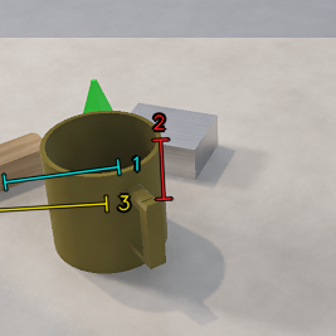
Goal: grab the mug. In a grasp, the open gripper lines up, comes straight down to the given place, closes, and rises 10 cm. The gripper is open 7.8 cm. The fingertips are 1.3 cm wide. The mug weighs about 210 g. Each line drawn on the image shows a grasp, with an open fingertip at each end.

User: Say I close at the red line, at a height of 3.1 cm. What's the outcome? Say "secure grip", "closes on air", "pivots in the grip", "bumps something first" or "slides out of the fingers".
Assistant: bumps something first
